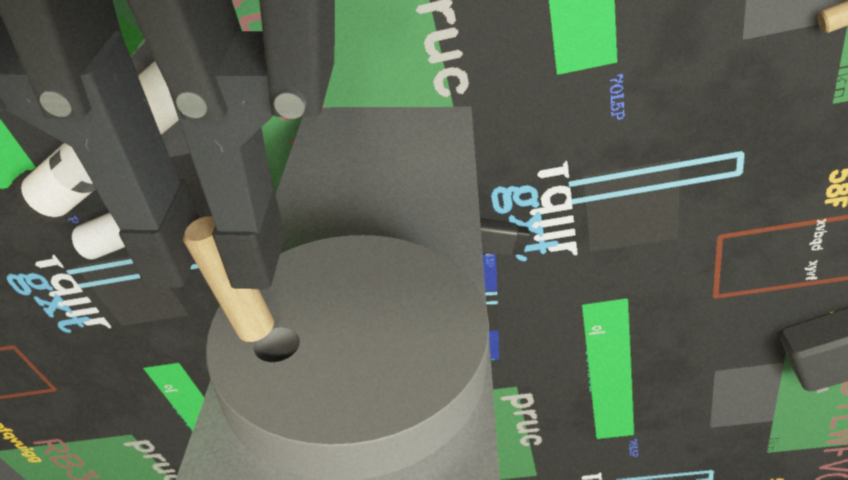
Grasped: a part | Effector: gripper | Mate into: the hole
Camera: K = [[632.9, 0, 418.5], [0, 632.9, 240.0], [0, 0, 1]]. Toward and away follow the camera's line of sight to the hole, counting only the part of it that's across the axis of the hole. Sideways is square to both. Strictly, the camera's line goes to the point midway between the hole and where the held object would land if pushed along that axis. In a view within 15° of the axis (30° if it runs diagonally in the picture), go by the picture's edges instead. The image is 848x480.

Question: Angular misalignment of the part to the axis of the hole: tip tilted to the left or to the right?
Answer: Right

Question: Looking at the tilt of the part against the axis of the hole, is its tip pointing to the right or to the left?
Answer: Right

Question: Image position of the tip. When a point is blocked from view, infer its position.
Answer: (256, 328)

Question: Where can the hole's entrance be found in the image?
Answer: (276, 344)

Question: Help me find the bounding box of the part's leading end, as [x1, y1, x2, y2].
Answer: [241, 316, 271, 341]

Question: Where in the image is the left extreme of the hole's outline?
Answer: (253, 351)

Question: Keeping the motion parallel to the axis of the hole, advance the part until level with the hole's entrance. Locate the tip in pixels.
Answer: (261, 348)
